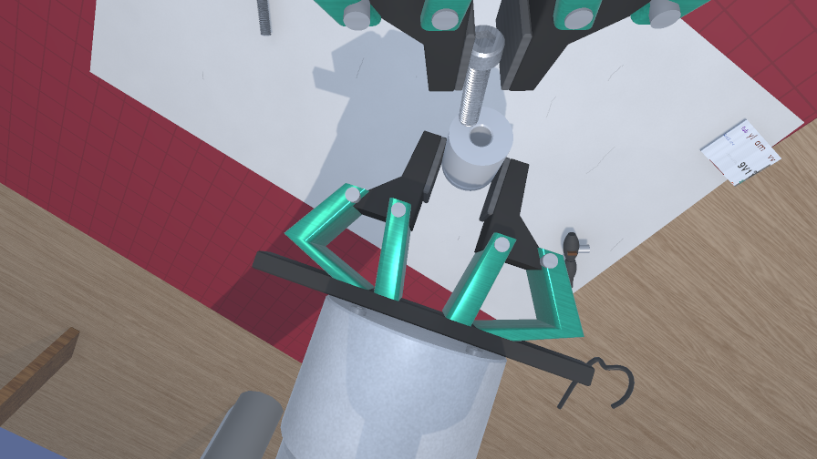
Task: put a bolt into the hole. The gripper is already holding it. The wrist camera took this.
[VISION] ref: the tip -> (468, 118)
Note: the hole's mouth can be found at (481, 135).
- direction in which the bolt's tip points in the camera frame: [0.02, 0.32, 0.95]
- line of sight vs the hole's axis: 28°
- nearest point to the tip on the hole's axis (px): (482, 133)
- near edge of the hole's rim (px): (477, 144)
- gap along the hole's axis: 1.5 mm
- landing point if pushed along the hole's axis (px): (467, 121)
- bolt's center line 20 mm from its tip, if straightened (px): (480, 78)

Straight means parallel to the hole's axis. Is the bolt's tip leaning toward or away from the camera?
It's leaning toward the camera.

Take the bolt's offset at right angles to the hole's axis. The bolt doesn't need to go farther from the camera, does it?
No, it doesn't.

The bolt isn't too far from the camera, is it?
Yes, it is.

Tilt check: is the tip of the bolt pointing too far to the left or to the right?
right

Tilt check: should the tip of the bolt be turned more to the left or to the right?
left
